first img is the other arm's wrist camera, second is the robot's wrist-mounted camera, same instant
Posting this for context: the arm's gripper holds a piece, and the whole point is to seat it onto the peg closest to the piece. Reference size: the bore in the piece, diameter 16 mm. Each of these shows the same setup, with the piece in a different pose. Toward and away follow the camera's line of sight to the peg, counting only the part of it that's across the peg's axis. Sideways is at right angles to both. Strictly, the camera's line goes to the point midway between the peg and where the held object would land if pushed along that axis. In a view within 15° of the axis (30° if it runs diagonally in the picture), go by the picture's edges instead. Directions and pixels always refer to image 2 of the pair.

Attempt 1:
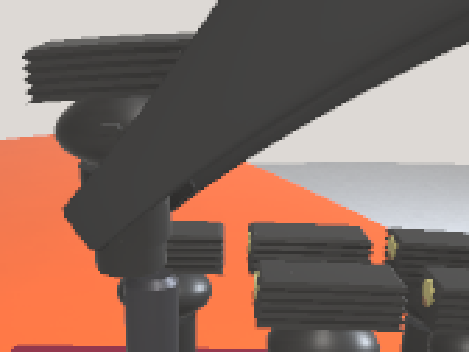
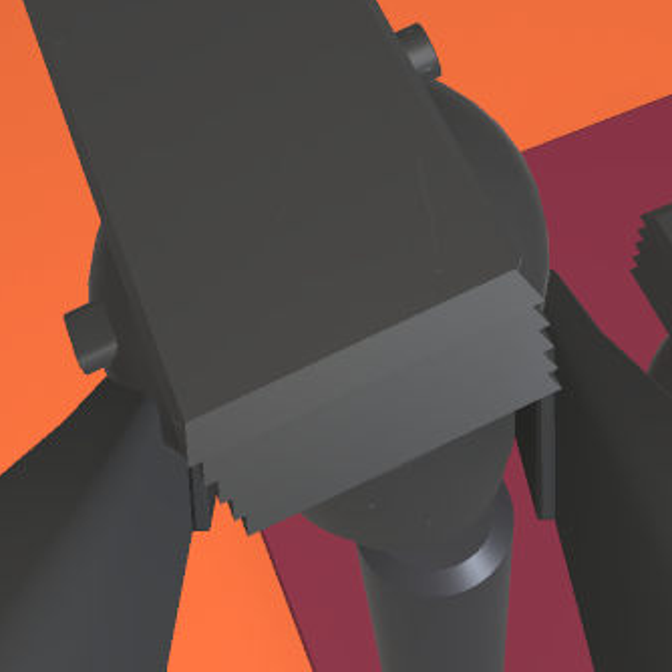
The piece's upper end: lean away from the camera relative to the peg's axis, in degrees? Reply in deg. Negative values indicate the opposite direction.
-1
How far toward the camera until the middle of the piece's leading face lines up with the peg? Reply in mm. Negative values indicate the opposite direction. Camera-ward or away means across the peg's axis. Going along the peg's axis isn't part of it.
4.6

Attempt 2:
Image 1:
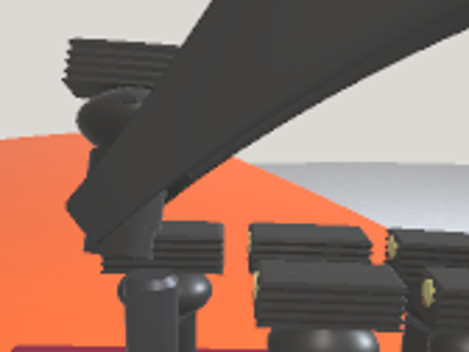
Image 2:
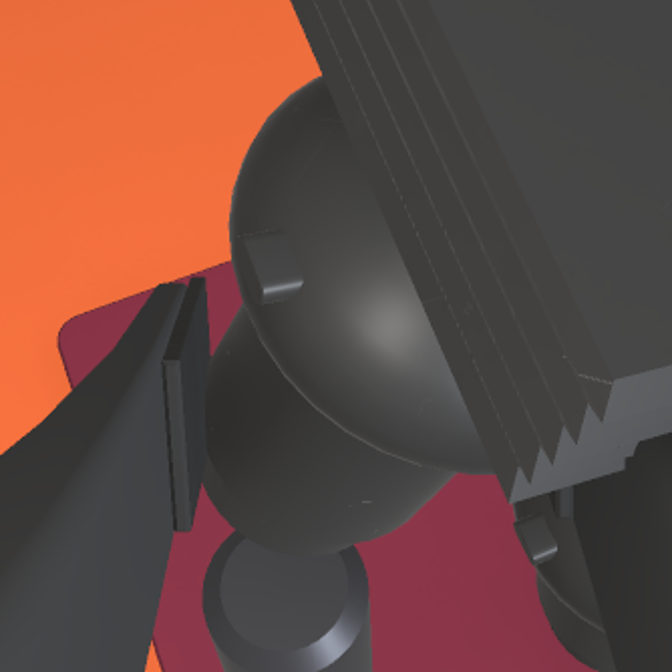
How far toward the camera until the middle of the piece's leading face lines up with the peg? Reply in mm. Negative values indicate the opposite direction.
10.6

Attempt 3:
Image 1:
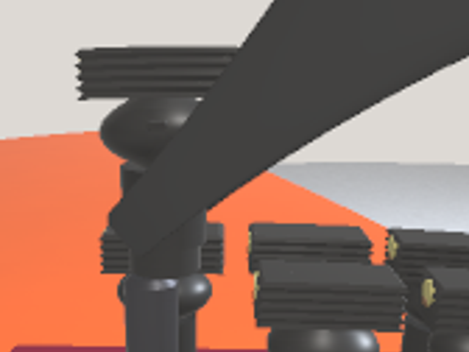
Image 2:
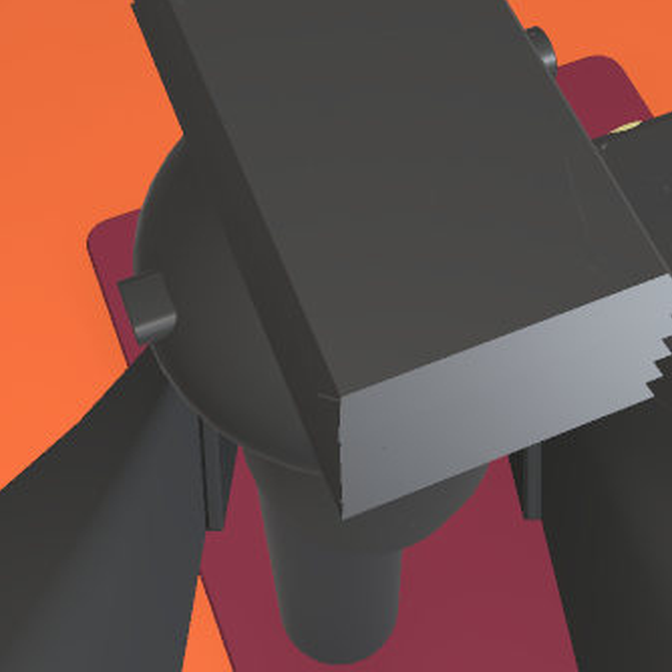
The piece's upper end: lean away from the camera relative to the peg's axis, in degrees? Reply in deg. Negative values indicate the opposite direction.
0
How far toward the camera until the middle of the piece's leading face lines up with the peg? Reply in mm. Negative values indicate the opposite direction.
-2.7

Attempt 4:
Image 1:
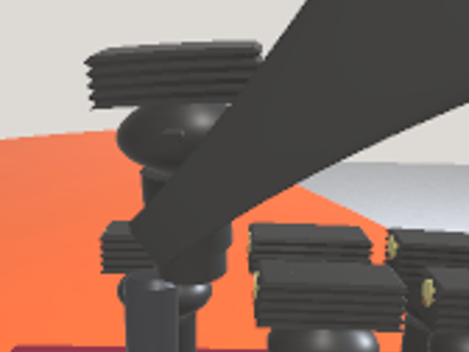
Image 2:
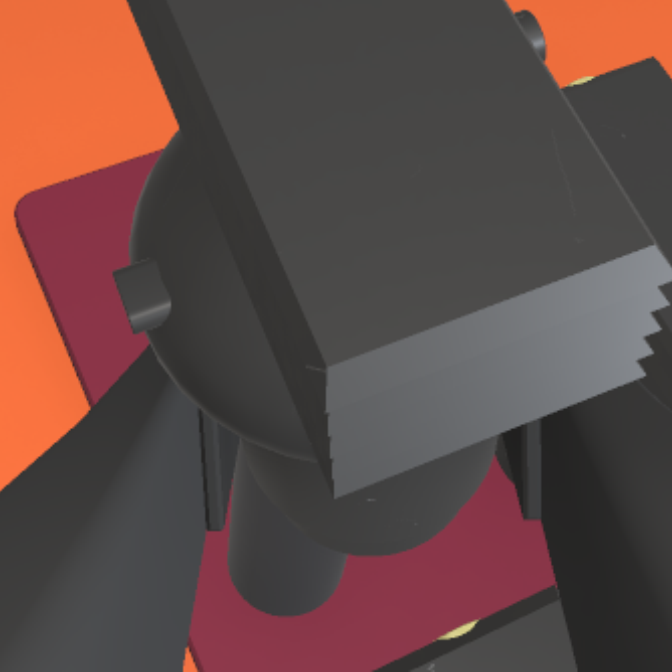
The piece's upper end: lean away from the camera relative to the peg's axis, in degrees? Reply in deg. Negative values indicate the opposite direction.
-2
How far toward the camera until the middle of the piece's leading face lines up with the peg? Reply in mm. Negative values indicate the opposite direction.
-9.0

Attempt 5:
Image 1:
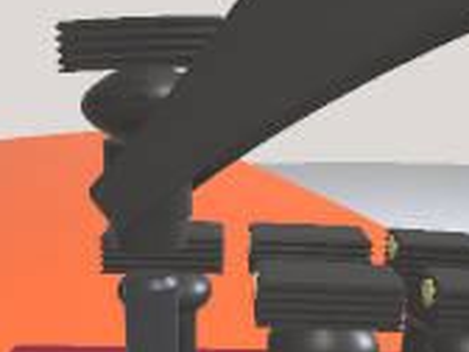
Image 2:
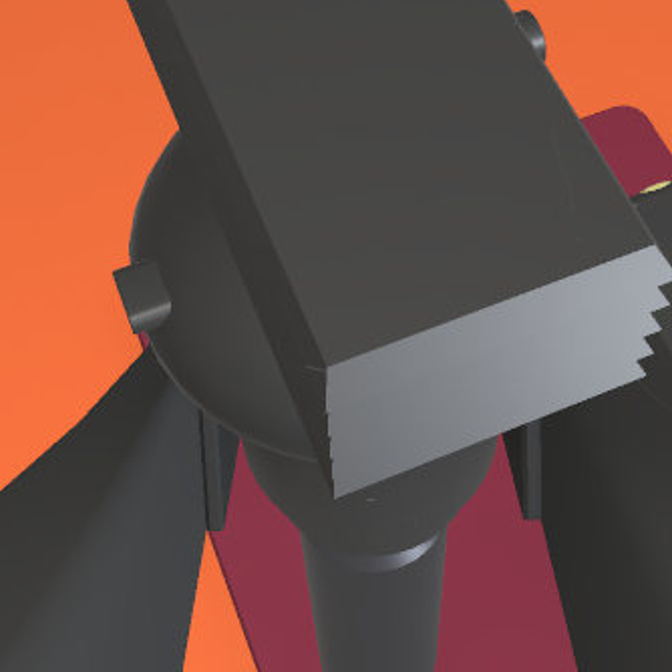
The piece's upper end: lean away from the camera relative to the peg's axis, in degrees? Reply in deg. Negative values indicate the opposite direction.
0
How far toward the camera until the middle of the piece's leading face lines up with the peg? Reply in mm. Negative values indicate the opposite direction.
0.0

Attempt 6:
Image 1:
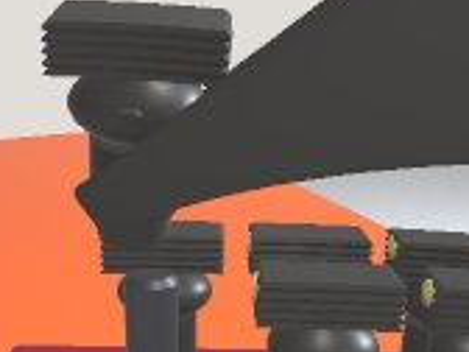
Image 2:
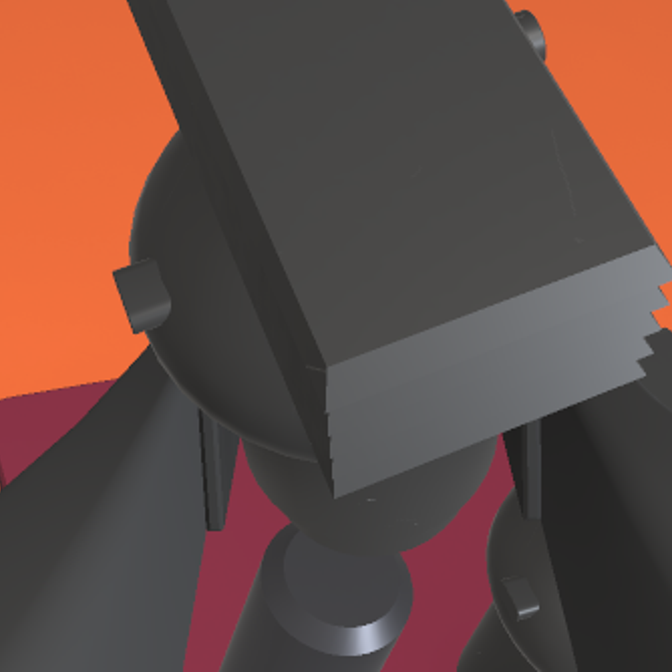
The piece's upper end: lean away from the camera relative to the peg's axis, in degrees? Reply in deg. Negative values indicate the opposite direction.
-18
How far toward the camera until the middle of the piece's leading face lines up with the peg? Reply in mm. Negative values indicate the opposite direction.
4.4
